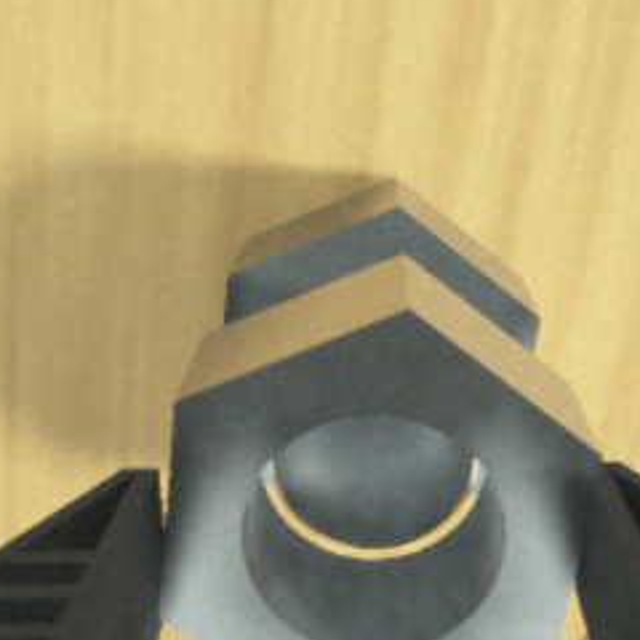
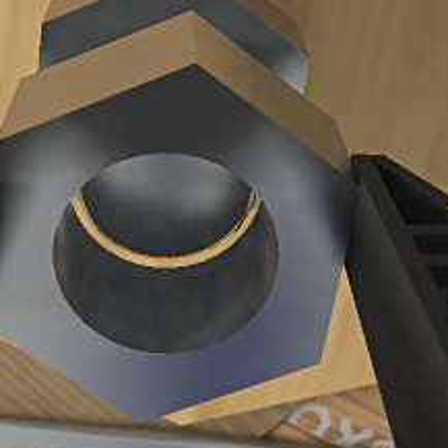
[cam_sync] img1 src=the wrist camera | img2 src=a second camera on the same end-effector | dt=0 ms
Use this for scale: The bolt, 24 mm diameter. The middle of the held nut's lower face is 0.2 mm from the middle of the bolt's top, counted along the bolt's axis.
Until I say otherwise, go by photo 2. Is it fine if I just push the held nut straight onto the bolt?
Yes. It's lined up and straight, so slide it straight on.
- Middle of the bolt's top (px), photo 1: (373, 456)
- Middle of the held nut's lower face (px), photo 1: (373, 457)
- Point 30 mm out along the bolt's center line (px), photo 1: (373, 589)
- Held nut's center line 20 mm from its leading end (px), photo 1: (373, 538)
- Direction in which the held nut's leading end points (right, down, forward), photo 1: [0.00, -0.43, 0.90]
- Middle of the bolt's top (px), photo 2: (166, 181)
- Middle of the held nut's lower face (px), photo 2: (166, 181)
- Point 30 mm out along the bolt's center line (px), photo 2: (165, 302)
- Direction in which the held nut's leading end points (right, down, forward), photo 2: [0.00, -0.43, 0.90]
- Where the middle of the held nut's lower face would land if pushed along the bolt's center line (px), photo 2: (166, 181)
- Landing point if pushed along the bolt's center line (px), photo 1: (373, 456)
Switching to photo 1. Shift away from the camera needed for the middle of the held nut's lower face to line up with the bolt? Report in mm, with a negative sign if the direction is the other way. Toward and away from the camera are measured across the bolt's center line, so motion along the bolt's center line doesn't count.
0.0
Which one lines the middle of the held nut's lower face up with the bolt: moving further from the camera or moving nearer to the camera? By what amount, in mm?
0.0 mm
